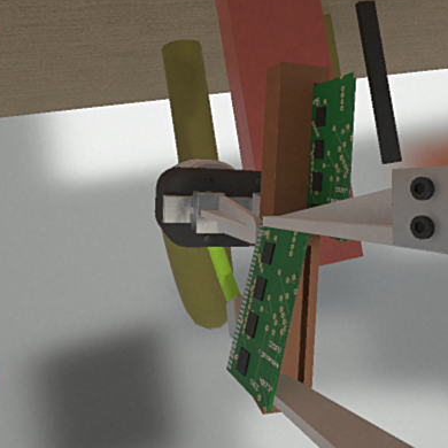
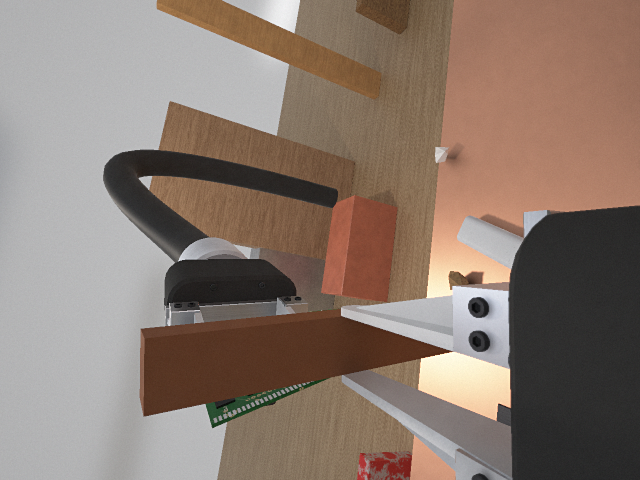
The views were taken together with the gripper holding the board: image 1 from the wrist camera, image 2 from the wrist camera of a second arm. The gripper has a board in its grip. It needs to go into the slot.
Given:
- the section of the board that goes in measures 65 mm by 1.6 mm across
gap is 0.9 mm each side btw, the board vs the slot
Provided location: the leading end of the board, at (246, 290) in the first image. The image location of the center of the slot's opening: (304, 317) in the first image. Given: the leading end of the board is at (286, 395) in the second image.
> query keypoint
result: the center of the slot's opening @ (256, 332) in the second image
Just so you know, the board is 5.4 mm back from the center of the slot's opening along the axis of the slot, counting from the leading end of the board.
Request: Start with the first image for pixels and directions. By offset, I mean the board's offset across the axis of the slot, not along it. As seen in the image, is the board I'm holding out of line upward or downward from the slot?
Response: upward
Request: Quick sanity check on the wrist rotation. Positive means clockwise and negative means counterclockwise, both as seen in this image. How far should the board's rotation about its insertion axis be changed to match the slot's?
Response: -14°
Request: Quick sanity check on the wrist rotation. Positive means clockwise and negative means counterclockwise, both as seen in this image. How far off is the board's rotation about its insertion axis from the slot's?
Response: 14°
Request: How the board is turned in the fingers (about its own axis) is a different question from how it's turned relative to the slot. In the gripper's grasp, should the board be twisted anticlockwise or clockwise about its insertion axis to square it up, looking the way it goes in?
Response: Anticlockwise
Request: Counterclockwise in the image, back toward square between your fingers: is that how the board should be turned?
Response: Yes
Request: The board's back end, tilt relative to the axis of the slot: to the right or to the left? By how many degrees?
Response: right, 6°
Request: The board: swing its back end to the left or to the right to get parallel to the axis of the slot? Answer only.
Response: left
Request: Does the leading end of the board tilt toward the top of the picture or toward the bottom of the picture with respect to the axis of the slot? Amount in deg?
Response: down, 5°
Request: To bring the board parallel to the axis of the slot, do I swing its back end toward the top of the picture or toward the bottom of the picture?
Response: down
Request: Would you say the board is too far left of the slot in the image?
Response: Yes
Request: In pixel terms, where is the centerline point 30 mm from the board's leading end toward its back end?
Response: (281, 308)
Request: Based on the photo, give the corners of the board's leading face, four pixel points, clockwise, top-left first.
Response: (261, 217), (264, 218), (230, 366), (226, 366)
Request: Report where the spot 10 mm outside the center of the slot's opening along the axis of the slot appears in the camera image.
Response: (314, 326)
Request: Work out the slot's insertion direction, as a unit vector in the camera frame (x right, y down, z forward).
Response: [-0.28, -0.04, 0.96]
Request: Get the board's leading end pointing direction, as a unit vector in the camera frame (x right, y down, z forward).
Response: [-0.38, 0.04, 0.92]
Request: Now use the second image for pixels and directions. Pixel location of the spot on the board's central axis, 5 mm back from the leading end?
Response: (282, 390)
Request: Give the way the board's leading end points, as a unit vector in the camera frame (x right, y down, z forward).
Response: [0.42, 0.07, -0.90]
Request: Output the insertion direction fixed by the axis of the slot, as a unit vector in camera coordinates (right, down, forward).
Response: [0.50, -0.04, -0.86]
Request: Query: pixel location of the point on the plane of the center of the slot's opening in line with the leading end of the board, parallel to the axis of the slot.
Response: (291, 399)
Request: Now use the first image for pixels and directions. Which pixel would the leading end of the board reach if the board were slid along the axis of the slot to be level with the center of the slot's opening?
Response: (242, 286)
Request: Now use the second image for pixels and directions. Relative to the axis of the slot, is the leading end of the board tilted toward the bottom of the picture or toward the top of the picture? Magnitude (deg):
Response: down, 6°
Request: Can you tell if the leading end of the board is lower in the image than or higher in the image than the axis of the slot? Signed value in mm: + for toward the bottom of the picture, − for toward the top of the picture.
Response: 30.4
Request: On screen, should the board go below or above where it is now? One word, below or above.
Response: above
